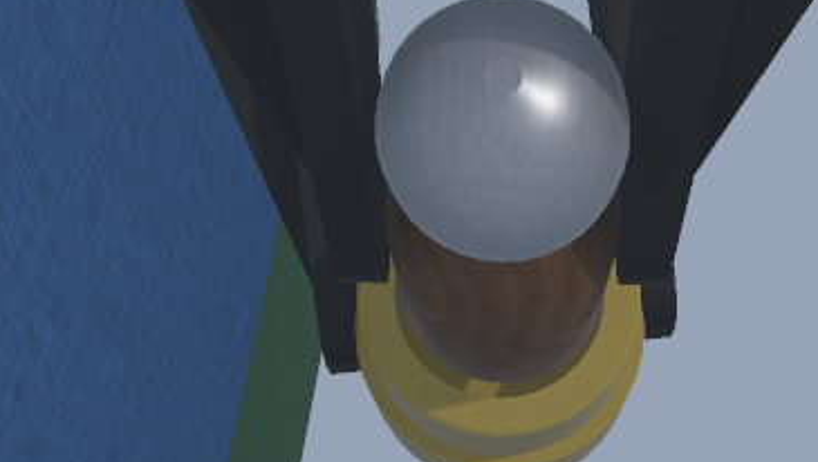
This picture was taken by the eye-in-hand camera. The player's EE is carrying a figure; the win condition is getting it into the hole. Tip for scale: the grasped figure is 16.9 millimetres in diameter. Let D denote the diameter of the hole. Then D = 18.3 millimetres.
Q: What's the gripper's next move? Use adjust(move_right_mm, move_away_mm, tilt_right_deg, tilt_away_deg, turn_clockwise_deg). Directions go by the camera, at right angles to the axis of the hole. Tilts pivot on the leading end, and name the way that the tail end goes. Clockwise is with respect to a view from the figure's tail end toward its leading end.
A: adjust(-0.3, 0.2, 0, 0, 0)
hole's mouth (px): [499, 294]
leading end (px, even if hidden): [503, 285]
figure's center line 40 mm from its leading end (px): [502, 77]
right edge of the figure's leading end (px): [596, 285]
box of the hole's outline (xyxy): [395, 192, 603, 396]
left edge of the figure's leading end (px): [409, 285]
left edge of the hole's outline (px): [394, 294]
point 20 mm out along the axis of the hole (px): [498, 217]
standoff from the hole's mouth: 4 mm
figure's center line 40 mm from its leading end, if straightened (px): [502, 77]
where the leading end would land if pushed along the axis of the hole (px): [503, 296]
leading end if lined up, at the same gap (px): [499, 282]
